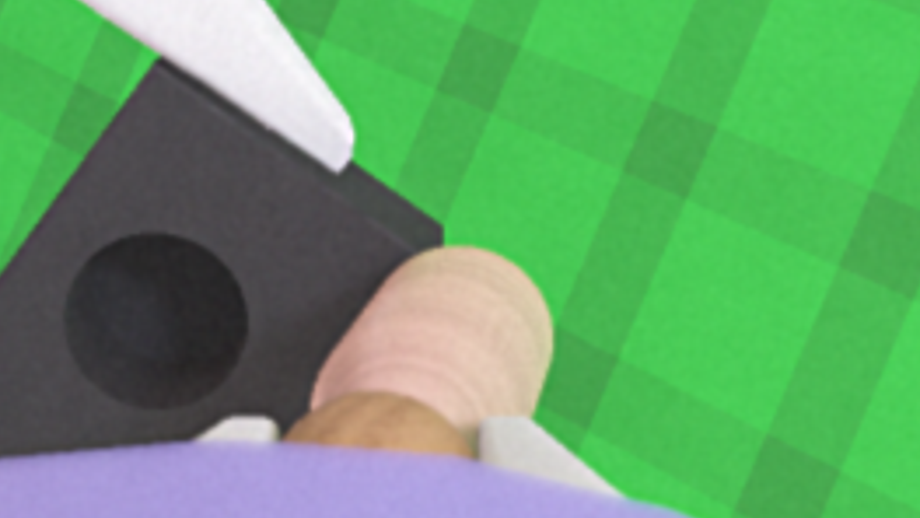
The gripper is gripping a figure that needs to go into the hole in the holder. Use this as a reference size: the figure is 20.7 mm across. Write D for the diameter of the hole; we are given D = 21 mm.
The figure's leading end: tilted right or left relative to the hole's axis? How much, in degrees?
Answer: 9 deg right

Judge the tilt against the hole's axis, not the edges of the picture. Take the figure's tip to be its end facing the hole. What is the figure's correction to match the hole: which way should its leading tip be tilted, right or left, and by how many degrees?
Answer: Left, 9 degrees

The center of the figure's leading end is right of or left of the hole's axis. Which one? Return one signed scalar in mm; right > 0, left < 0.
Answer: +33.6

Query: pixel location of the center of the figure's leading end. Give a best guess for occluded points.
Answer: (461, 335)

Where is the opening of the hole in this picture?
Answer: (156, 321)

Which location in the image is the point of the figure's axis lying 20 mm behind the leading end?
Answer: (431, 392)

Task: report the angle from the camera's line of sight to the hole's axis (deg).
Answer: 20

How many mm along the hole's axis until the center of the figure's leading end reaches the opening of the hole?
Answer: 4.1 mm

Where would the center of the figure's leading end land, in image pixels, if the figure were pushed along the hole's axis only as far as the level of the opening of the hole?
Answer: (461, 324)
